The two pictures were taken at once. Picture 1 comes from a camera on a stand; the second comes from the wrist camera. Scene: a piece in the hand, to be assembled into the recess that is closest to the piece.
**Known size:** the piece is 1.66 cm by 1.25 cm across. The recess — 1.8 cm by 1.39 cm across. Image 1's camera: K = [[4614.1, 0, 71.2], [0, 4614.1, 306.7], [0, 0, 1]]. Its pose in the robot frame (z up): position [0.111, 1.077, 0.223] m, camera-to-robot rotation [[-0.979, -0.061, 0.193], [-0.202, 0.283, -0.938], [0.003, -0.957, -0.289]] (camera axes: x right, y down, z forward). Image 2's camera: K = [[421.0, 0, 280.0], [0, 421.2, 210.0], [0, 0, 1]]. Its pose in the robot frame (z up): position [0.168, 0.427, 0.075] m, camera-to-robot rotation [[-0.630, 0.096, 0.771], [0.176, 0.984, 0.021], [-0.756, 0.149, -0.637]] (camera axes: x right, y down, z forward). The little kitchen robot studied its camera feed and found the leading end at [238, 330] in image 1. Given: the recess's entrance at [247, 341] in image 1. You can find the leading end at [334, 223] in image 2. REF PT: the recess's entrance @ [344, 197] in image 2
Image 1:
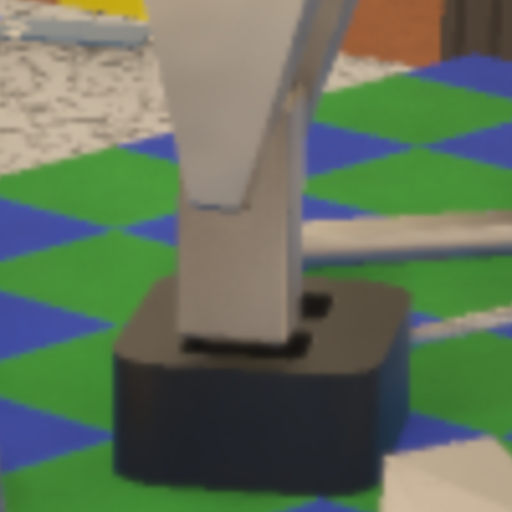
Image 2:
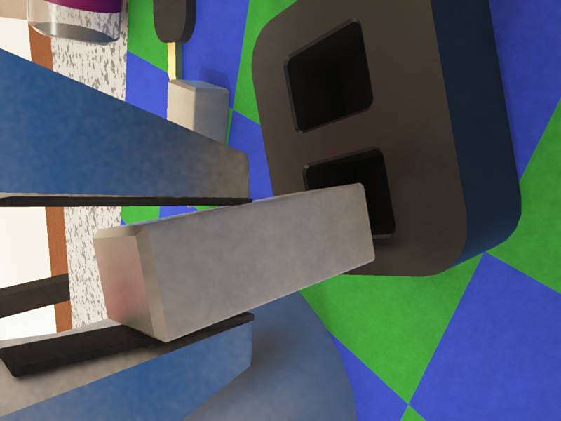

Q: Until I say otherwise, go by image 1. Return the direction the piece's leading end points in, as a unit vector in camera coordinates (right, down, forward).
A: [-0.01, 0.95, 0.30]

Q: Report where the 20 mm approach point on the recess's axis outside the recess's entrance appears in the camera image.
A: [249, 212]

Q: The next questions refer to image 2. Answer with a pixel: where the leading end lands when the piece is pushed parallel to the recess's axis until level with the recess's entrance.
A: [345, 220]

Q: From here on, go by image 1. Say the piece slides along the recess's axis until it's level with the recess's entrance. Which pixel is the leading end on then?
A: [238, 349]

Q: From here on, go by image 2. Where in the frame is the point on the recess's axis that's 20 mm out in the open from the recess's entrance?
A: [253, 215]

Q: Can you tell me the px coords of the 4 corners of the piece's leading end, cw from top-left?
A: [299, 197], [363, 188], [373, 254], [309, 253]

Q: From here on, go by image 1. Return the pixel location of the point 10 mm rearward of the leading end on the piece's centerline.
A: [239, 266]

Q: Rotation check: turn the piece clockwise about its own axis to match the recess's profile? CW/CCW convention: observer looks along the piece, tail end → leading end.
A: No

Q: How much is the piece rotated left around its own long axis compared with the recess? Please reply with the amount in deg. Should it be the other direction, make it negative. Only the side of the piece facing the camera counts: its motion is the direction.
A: 1.6

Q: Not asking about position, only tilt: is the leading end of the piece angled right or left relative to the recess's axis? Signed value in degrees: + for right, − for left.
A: -0.3

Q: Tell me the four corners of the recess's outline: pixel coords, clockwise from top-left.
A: [196, 324], [314, 332], [300, 359], [179, 351]

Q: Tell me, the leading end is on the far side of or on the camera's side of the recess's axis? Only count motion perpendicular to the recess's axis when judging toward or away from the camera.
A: Camera's side

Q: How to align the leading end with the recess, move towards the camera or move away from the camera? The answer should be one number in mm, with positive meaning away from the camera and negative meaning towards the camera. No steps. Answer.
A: 4

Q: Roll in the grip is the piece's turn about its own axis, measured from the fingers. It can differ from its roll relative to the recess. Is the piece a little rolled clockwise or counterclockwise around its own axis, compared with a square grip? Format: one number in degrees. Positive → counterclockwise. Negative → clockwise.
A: 3.7

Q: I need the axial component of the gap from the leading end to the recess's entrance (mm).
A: 3

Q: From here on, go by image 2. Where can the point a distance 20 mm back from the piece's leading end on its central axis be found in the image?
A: [239, 249]

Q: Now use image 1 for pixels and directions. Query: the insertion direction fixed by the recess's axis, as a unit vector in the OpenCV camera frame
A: [0.00, 0.96, 0.29]

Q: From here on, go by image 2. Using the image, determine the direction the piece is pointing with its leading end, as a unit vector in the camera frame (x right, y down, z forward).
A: [0.75, -0.16, 0.64]

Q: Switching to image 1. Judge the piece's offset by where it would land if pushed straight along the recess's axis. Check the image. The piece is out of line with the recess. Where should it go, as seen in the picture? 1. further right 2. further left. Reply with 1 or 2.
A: 1

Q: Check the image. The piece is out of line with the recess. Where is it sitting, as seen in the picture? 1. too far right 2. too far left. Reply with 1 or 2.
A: 2
